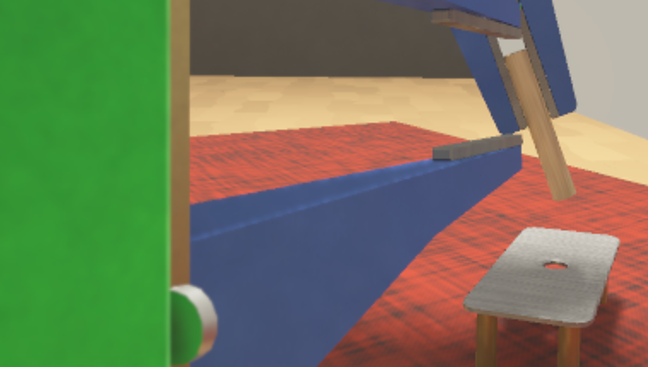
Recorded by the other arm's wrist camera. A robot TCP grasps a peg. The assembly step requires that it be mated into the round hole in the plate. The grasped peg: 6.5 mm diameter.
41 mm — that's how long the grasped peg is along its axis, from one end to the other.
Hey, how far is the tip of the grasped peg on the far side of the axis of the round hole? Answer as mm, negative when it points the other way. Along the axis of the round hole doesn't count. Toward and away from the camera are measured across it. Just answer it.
0.2

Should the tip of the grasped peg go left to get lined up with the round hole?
yes

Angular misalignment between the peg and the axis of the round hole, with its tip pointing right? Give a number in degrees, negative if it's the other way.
21

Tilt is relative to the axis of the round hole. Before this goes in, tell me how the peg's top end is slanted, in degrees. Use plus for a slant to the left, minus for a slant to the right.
+21°
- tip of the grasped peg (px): (564,195)
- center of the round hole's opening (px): (555,263)
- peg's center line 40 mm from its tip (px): (516,56)
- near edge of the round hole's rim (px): (555,268)
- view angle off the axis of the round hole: 70 degrees

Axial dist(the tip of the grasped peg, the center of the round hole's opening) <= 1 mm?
no
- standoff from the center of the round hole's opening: 19.0 mm
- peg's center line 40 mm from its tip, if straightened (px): (570,48)
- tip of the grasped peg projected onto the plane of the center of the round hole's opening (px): (562,263)
